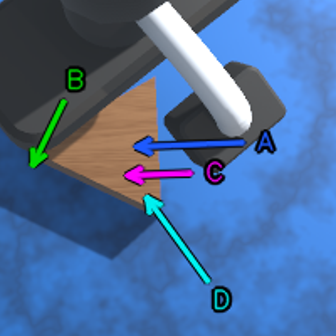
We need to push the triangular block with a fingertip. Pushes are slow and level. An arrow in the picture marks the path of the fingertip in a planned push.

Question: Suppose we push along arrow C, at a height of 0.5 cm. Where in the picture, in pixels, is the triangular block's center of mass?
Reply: [114, 149]

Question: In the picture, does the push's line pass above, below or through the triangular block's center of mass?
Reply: Below it

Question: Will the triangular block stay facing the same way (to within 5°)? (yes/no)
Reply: no
